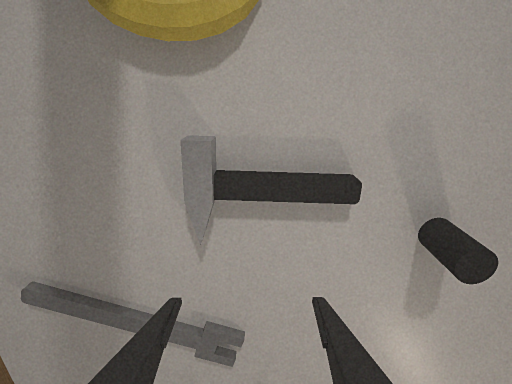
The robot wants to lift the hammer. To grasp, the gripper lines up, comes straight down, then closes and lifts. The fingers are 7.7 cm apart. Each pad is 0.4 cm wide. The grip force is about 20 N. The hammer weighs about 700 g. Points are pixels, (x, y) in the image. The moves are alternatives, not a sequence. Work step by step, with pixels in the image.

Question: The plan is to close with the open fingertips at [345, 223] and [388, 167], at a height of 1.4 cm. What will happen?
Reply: Way in: clear.
Between the pads: nothing. They close 0.5 cm to the side of it.
Answer: The fingers miss it, and close on air.

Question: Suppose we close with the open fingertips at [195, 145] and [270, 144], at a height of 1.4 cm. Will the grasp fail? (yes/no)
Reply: Way in: a finger hits the hammer at [192, 146].
Answer: yes
